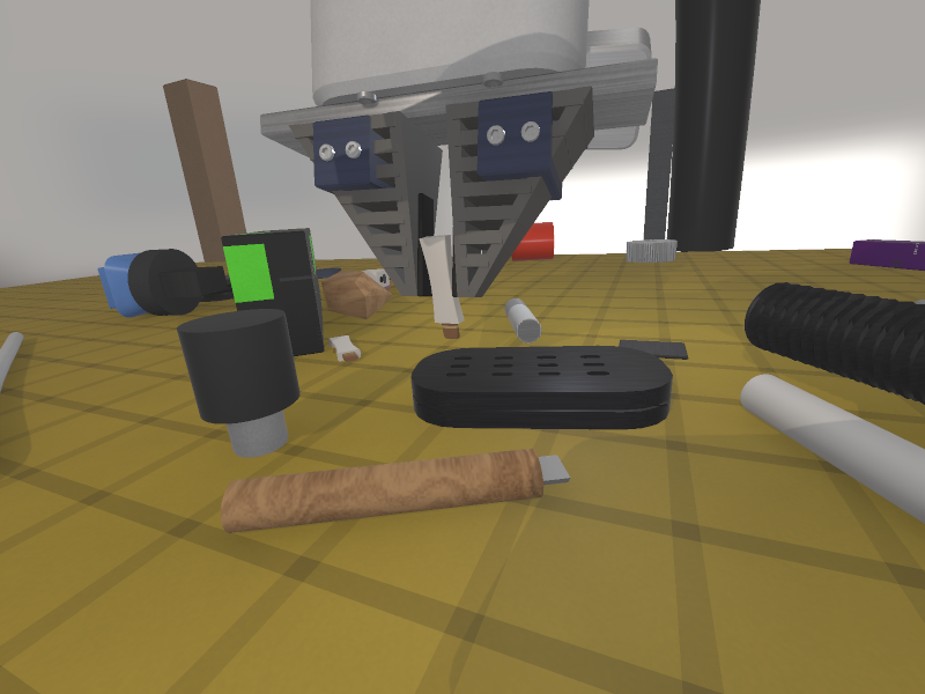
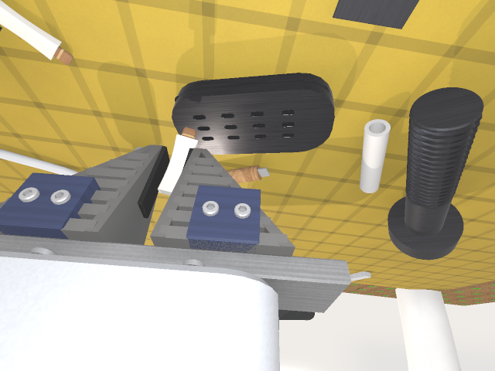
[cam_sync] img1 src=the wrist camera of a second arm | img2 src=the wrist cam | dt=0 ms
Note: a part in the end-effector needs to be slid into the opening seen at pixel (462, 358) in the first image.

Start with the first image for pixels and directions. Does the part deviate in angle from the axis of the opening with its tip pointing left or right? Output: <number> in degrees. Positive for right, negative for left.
6
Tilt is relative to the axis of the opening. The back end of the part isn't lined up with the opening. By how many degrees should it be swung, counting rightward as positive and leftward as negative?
+6°
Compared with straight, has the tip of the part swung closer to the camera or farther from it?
farther
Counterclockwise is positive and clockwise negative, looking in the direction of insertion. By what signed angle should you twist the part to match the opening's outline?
+26°
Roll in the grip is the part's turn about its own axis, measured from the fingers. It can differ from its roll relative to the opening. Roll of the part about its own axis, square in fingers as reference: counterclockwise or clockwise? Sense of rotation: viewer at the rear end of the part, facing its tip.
Clockwise
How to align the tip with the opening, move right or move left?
Right
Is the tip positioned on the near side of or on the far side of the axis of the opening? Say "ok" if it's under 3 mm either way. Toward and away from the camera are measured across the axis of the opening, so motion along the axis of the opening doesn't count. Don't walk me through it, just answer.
ok
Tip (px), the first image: [452, 337]
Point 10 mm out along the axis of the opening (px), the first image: [460, 326]
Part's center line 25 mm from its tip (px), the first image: [437, 254]
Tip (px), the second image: [190, 129]
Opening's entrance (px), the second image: [199, 117]
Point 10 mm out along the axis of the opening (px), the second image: [194, 134]
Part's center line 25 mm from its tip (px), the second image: [173, 181]
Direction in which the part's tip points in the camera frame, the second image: [0.16, -0.88, 0.44]
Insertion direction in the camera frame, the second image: [0.08, -0.85, 0.52]
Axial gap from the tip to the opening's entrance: 7 mm
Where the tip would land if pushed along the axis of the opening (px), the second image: [193, 118]
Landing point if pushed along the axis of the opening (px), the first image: [453, 358]
